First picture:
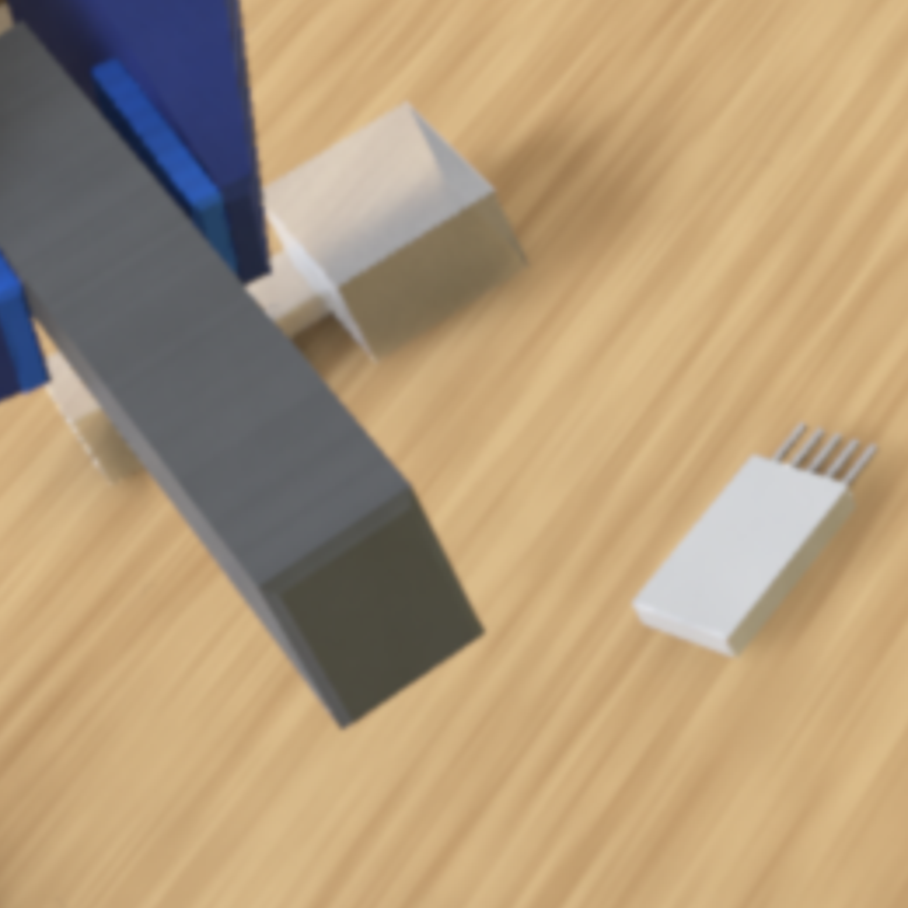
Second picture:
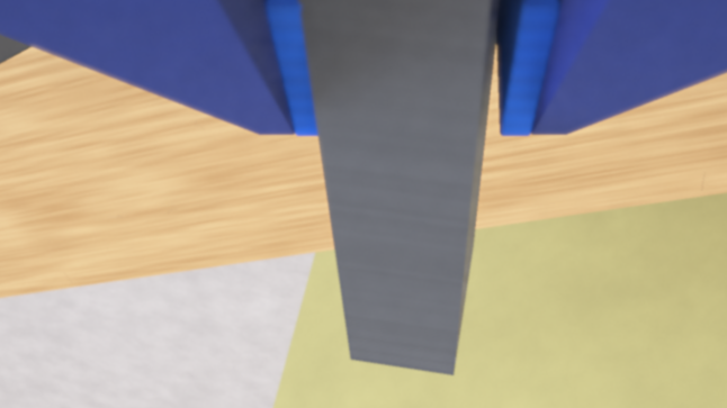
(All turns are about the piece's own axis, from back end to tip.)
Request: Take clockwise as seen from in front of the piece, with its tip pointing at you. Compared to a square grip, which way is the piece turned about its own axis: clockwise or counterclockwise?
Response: Counterclockwise
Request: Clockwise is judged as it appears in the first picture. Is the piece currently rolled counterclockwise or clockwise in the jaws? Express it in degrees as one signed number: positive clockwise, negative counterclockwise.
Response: -9
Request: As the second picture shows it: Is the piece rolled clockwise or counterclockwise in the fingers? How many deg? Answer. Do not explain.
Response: 9° clockwise
